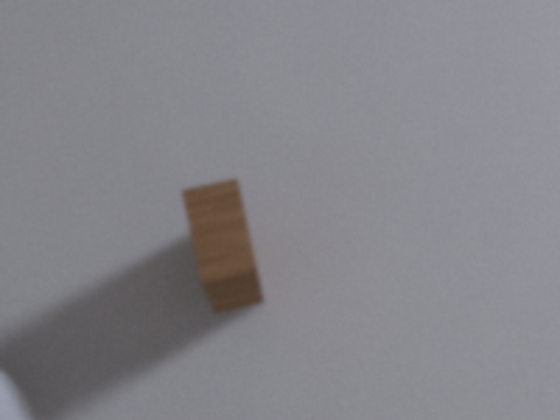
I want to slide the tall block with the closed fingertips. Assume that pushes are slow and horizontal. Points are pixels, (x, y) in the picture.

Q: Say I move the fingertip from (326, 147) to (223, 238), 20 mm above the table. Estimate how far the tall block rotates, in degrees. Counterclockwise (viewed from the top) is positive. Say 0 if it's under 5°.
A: 40
